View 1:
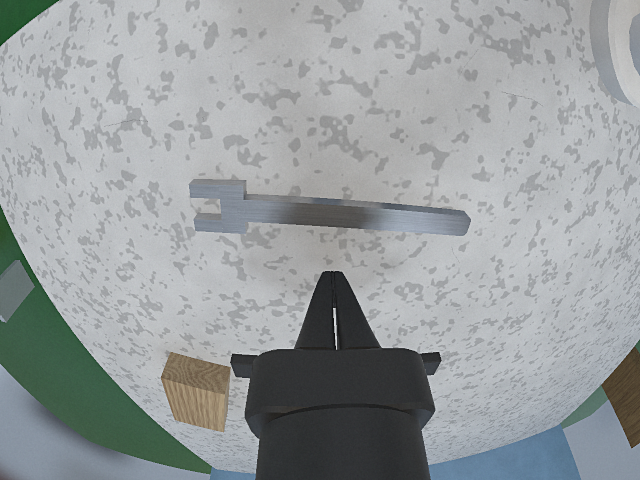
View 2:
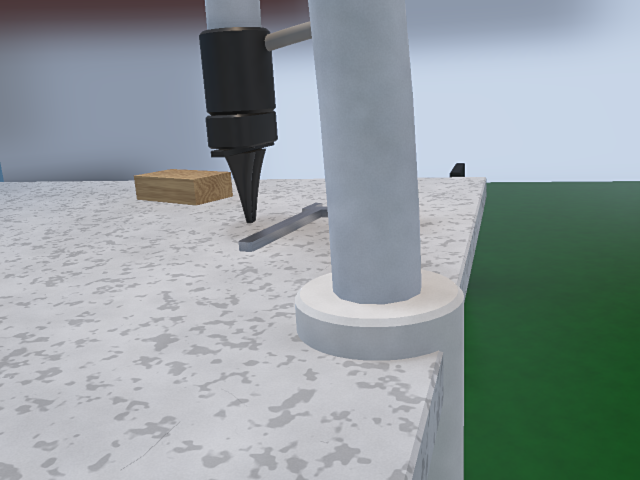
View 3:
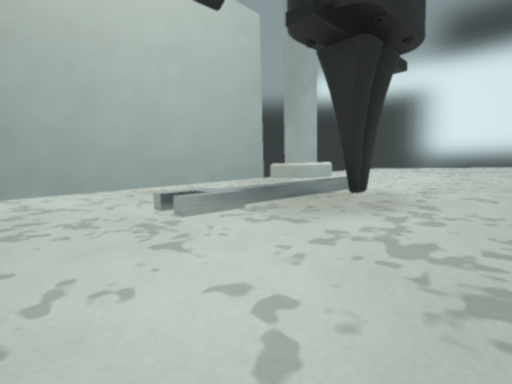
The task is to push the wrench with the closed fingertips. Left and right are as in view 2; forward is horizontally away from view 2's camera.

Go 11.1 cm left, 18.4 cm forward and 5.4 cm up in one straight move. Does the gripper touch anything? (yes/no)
no
